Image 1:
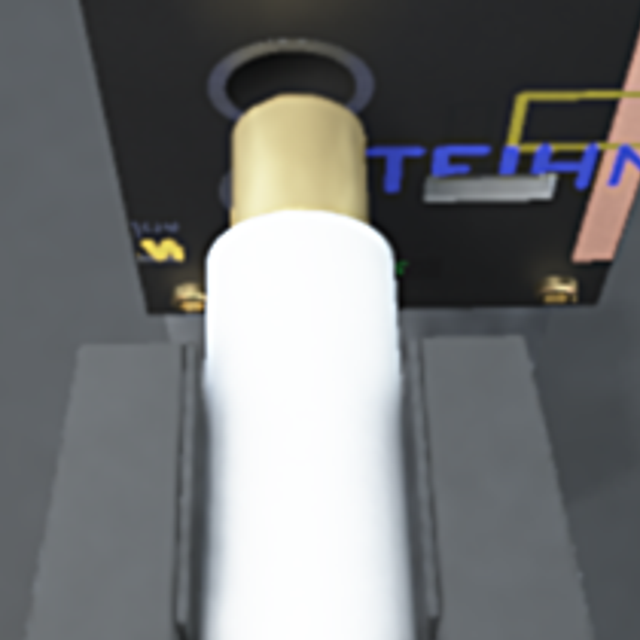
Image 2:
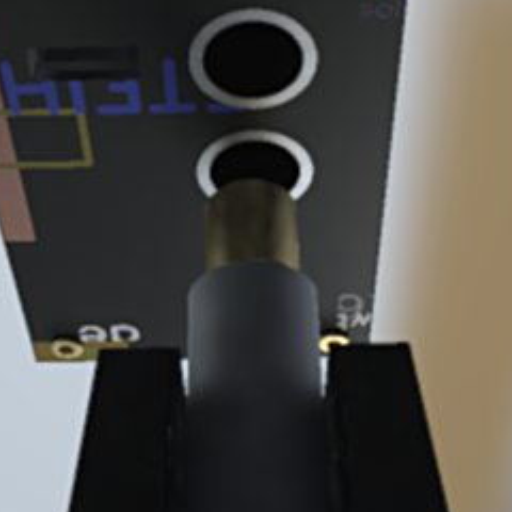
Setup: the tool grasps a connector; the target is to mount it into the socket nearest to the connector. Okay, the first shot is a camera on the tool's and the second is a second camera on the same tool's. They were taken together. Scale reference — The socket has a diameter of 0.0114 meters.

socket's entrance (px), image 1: [290, 87]
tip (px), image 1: [298, 121]
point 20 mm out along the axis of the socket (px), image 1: [294, 300]
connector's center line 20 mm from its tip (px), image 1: [302, 332]
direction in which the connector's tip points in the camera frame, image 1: [-0.02, -0.77, 0.64]
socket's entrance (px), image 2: [254, 172]
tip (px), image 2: [250, 198]
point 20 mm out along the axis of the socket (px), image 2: [258, 303]
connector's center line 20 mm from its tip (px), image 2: [253, 344]
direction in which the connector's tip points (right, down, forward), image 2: [-0.02, -0.76, 0.65]
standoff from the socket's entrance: 4 mm
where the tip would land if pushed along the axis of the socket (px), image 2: [250, 175]
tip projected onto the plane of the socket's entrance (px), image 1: [297, 84]
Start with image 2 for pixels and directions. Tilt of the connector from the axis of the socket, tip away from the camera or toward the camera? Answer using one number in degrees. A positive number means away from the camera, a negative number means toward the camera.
-5.2
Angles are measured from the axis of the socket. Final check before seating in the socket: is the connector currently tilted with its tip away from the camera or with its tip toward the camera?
It is tilted with its tip 5.2° toward the camera.
